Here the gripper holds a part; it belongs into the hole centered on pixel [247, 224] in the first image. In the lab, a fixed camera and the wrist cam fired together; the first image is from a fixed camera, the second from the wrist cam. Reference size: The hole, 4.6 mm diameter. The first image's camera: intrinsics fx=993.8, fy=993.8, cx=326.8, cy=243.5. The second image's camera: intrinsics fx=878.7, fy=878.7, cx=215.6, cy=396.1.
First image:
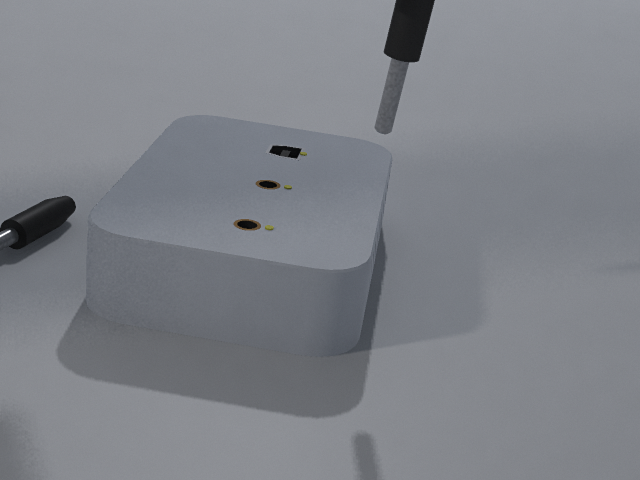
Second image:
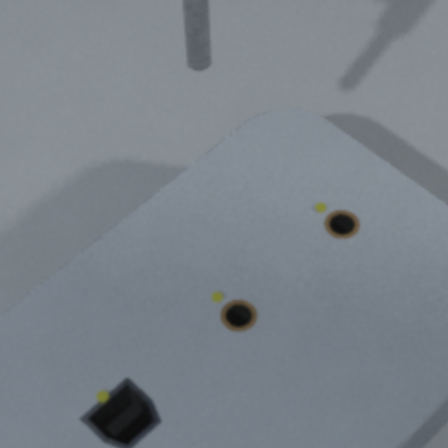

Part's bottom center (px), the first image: (382, 131)
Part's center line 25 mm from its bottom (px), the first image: (409, 24)
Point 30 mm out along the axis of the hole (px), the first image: (259, 98)
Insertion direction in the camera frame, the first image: [-0.12, 0.90, 0.42]
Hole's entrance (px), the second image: (342, 224)
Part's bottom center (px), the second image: (199, 65)
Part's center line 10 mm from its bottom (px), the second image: (196, 9)
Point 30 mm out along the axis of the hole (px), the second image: (364, 100)
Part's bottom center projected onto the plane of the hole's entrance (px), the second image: (204, 167)
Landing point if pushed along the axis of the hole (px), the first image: (367, 230)
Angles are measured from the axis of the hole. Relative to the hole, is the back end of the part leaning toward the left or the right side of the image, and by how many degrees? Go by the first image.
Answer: Toward the right side, 4.7 degrees
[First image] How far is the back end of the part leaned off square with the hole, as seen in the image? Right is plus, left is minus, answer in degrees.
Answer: 4.7°
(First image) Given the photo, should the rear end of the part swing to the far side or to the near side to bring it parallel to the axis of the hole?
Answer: Far side
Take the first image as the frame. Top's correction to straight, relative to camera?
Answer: 4.2° away from the camera.
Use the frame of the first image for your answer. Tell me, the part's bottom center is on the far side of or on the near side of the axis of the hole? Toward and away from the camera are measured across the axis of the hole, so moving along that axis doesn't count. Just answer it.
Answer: Far side
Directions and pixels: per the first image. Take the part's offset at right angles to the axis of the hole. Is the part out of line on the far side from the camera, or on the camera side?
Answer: On the far side from the camera, 5 mm.
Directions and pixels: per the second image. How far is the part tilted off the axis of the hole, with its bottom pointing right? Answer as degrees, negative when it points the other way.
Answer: 1.4
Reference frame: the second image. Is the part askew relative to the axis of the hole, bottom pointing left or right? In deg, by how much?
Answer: Right, 1.4°
